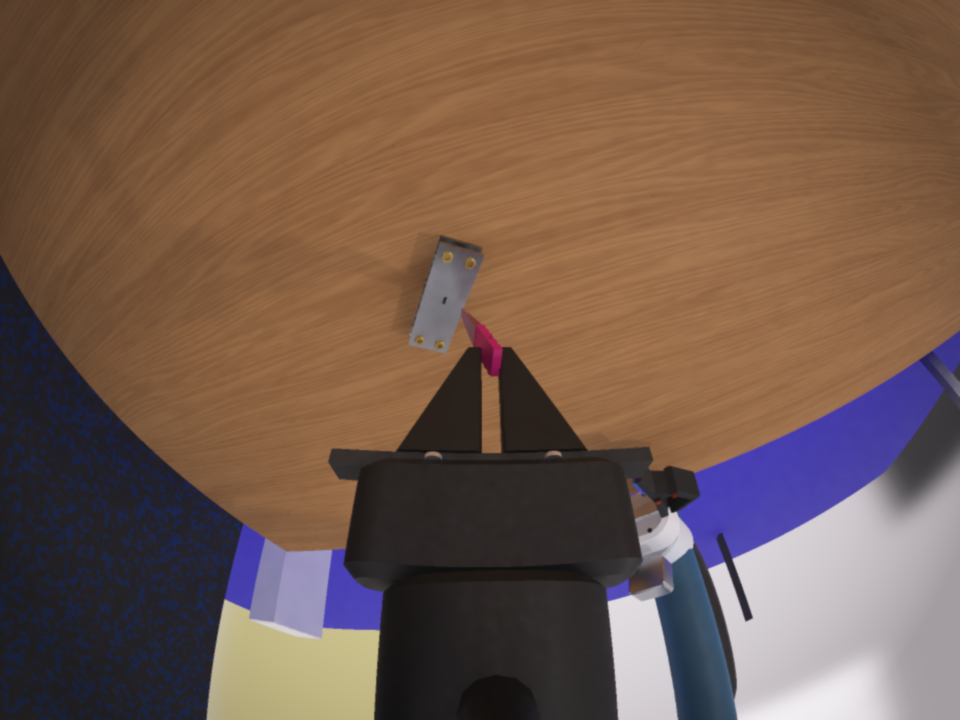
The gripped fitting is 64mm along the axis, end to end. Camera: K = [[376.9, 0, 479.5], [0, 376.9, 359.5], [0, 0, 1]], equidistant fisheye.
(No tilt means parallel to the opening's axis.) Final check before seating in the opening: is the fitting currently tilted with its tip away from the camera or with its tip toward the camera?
It is tilted with its tip 15° away from the camera.

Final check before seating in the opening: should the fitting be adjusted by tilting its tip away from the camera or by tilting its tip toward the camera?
It should be adjusted by tilting its tip 15° toward the camera.

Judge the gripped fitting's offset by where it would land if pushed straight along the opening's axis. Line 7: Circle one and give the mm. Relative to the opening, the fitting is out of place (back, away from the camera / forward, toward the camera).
Back, away from the camera, 3 mm

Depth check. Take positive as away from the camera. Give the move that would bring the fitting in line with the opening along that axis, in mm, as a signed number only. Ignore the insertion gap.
-3

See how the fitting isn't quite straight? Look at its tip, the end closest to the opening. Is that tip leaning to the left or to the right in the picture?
Left

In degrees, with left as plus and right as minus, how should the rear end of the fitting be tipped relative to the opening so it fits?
+10°

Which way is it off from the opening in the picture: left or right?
Right

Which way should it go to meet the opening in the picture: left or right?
Left
